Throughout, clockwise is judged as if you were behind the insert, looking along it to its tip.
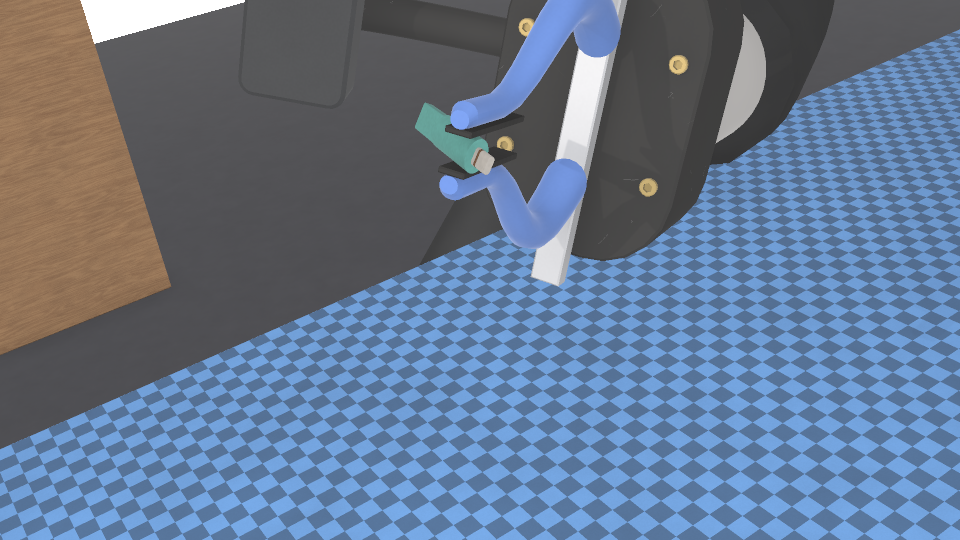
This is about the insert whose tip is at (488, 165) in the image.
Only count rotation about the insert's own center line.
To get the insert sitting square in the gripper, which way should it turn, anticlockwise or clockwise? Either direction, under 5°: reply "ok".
clockwise
